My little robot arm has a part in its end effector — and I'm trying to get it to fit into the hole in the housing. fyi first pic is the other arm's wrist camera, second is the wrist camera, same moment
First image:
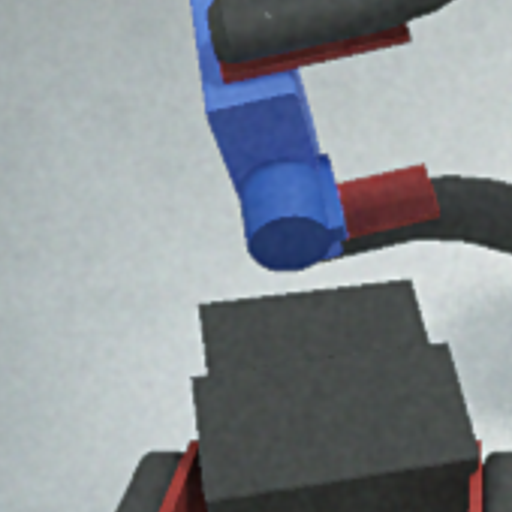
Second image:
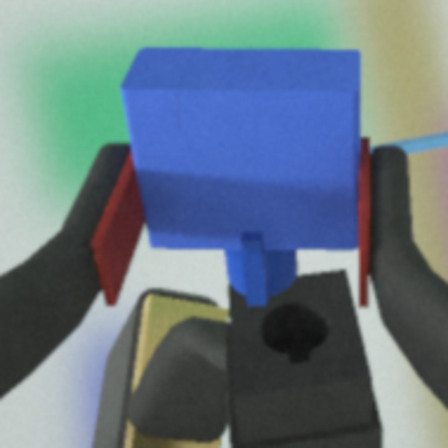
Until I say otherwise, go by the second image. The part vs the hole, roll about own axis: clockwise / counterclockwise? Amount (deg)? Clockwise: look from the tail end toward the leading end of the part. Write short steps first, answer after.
Across its leading end, its midline runs from (229, 272) to (296, 273)
Matched to the hole, that would run from (229, 277) to (295, 268)
So it's rolled about 11° clockwise
So: 11° clockwise
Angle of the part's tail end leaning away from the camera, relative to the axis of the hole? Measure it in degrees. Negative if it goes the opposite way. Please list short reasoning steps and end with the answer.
Leading end at (262, 272)
30 mm back along its center line: (247, 92)
If it were straight, that would be at (247, 90)
The difference has a component of 1.3 px toward the camera
At about 4.14 px/mm, that's 1.3 / 4.14 = 0.3 mm
Its tail end leans asin(0.3 / 30) = 1° that way, so its leading end points away from the camera
So: -1
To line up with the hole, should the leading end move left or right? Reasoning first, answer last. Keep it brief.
Leading end at (262, 272), hole at (295, 327)
Gap along the axis ≈ 11.6 mm
Pushed straight in, it lands at (267, 330)
Its miss has a component of 27.6 px left
Scale that way ≈ 6.73 px/mm
Offset = 27.6 / 6.73 = 4.1 mm
So: right
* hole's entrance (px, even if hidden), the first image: (309, 345)
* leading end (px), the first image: (290, 245)
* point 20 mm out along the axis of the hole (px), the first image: (283, 217)
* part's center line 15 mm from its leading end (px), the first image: (274, 155)
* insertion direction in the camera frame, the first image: [0.25, 0.81, -0.53]
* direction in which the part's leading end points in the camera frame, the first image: [0.24, 0.81, -0.53]
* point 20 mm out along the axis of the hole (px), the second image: (288, 224)
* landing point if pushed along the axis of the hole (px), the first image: (306, 323)
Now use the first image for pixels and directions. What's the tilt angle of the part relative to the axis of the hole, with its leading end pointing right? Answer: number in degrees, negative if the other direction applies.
-1
